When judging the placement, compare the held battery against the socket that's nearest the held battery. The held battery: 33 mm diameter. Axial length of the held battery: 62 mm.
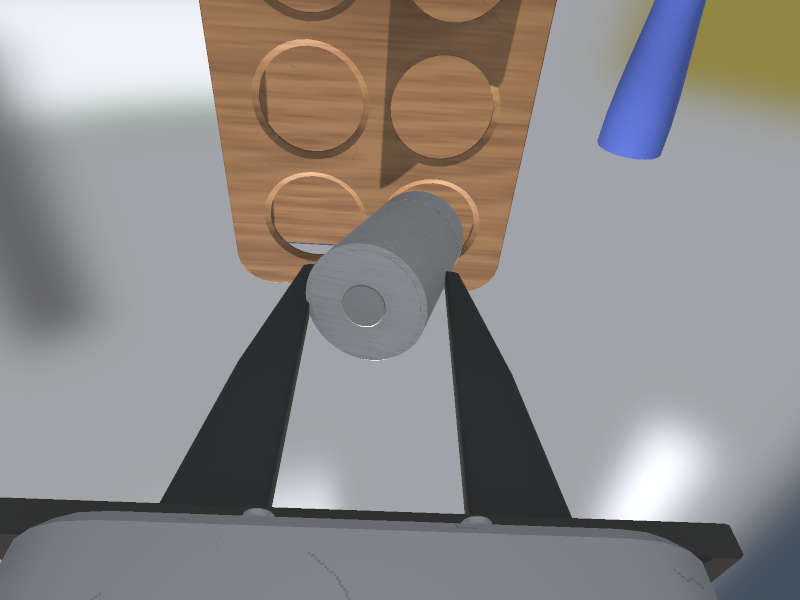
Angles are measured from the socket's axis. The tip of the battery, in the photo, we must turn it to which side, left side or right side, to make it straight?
left
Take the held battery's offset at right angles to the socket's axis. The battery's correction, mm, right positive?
4.3 mm
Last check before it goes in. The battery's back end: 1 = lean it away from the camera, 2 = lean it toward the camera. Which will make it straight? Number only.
1
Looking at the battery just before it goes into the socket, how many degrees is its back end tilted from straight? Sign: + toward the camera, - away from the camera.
+15.3°
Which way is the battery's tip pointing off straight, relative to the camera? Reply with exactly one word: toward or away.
away
